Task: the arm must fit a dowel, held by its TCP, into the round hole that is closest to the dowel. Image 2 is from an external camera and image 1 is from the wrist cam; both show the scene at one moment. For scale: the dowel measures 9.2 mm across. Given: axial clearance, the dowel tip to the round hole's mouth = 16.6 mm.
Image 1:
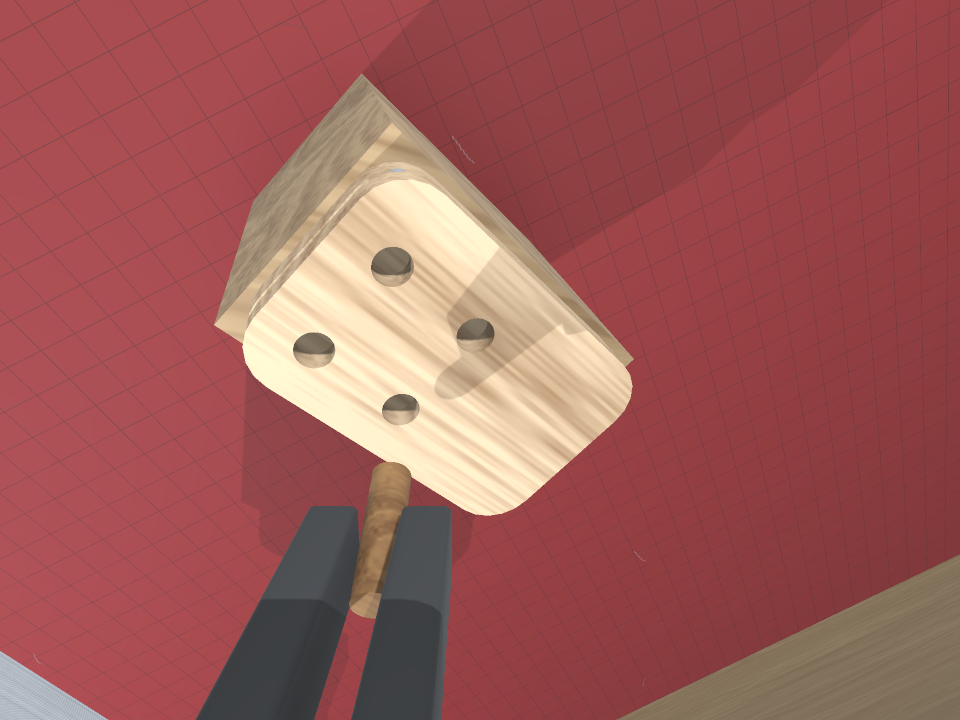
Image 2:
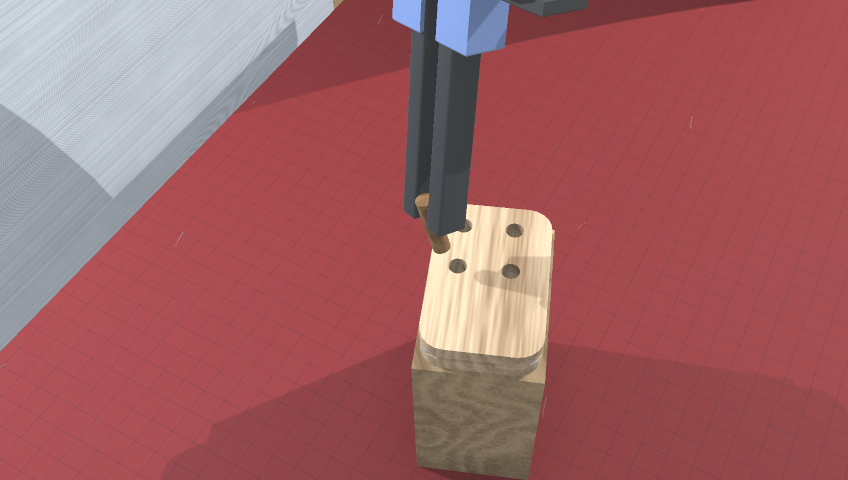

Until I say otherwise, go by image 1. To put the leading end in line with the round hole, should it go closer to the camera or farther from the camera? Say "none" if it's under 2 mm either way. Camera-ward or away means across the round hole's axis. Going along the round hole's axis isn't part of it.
Closer
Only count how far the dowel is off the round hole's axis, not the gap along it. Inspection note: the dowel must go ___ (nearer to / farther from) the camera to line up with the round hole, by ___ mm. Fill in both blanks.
Nearer to, 7 mm
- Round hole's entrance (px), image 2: [457, 265]
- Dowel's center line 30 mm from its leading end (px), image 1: [375, 589]
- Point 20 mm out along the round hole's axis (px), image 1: [410, 458]
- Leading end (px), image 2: [441, 247]
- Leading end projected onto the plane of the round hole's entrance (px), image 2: [441, 267]
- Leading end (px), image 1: [391, 475]
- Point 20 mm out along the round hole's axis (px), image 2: [458, 241]
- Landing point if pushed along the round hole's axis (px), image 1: [385, 434]
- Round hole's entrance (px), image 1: [400, 409]
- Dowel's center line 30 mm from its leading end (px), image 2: [426, 204]
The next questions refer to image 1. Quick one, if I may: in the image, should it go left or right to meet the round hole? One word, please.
right
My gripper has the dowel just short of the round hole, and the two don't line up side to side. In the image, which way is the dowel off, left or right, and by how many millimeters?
Left, 5 mm
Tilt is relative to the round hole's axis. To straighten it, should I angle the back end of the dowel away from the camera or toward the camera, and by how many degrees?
Toward the camera, 7 degrees
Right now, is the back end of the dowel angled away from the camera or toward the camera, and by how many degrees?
Away from the camera, 7 degrees
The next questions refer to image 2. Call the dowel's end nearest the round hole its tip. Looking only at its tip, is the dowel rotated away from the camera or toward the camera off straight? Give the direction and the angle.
Toward the camera, 5°
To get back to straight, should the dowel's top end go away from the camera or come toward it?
Toward
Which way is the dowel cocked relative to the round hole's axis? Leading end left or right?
Right
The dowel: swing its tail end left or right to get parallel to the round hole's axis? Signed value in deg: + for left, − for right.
-14
